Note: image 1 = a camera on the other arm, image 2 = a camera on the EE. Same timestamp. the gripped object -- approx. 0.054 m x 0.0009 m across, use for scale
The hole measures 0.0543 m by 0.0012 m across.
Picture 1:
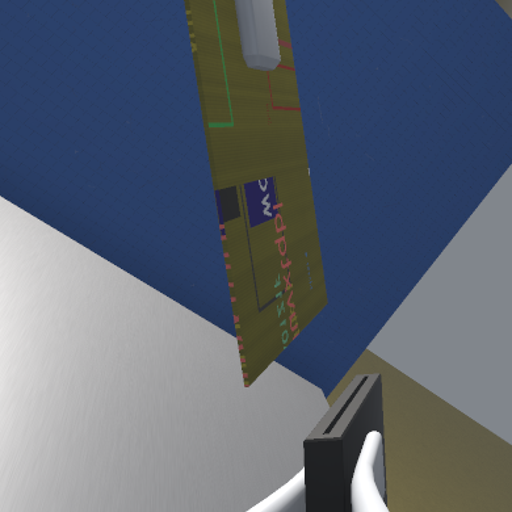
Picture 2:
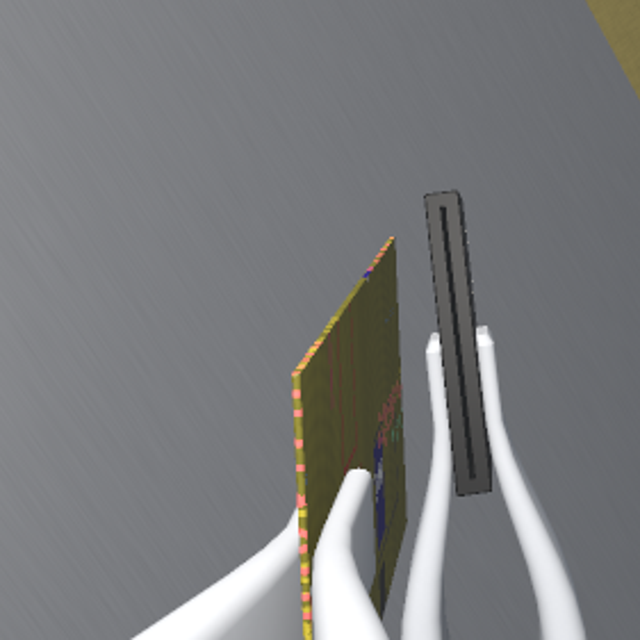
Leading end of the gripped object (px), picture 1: (294, 338)
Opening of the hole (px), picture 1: (350, 399)
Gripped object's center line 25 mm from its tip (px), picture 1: (278, 229)
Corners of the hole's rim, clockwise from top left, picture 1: (364, 377), (368, 376), (330, 432), (323, 432)
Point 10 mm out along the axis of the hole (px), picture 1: (348, 355)
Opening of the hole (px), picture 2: (457, 340)
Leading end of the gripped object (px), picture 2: (398, 379)
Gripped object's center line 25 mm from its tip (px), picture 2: (381, 425)
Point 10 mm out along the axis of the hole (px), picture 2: (456, 343)
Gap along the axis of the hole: 15.4 mm
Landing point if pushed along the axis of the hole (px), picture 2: (405, 371)
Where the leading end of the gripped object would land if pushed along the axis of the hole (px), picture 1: (296, 408)
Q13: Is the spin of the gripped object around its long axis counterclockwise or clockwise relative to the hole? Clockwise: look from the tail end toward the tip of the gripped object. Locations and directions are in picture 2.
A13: Clockwise
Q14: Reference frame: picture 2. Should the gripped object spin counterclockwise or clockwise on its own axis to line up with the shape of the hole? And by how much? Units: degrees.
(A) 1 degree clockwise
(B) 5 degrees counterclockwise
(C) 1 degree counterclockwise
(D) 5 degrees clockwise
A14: B
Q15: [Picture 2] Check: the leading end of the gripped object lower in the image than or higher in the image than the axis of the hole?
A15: Lower
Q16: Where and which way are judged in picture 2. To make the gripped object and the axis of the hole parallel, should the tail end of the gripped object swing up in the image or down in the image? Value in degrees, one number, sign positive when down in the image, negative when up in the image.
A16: -11
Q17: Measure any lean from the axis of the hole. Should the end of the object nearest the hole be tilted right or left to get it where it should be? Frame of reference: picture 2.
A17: left
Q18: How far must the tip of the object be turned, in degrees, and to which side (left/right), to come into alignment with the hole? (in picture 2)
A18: 2 degrees, left
